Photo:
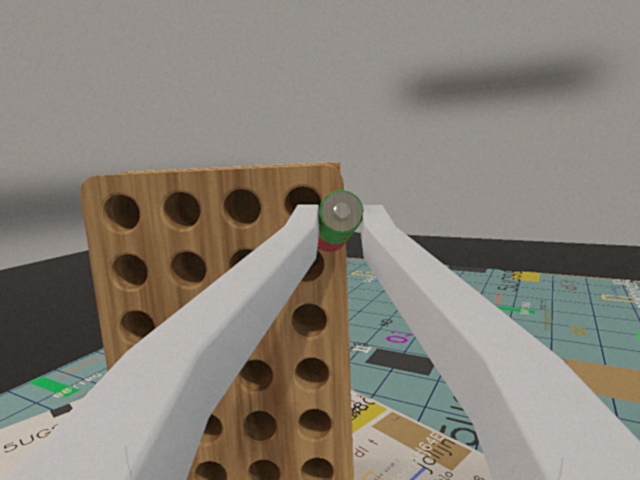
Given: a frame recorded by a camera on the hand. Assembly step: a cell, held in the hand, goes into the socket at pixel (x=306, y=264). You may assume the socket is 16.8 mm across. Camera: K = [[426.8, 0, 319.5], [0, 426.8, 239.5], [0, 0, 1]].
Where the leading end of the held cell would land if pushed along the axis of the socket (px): (329, 233)
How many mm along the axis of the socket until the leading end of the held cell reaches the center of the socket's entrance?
Can't tell exactly from nearly end-on: about 0 to 16 mm. A look from the side would help.
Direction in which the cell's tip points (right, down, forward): [-0.05, 0.15, 0.99]
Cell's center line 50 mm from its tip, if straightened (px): (331, 265)
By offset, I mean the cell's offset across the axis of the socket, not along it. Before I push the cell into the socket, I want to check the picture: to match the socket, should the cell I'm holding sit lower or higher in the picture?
lower
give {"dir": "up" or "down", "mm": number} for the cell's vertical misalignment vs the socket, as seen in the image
{"dir": "up", "mm": 14.7}
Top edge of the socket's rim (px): (305, 246)
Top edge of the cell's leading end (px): (329, 219)
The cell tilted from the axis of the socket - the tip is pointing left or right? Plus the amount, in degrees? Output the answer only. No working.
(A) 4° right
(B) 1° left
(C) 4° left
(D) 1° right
C
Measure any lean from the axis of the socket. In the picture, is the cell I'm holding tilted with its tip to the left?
Yes
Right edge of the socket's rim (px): (324, 264)
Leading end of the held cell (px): (329, 236)
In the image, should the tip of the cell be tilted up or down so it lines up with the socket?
up
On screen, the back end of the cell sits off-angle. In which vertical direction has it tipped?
Up
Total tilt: 20°
